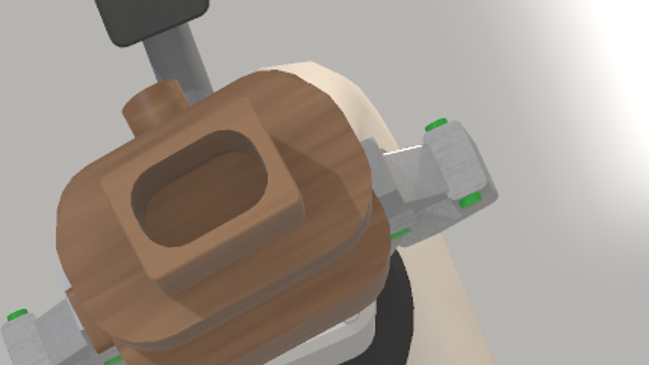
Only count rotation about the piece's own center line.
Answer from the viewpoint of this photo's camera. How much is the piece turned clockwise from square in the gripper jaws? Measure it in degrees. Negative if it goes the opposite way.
-5

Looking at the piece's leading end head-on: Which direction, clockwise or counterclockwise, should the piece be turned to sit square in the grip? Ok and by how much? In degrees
Clockwise, 5 deg

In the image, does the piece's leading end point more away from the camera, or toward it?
Toward

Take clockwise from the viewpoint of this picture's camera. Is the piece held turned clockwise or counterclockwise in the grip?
Counterclockwise
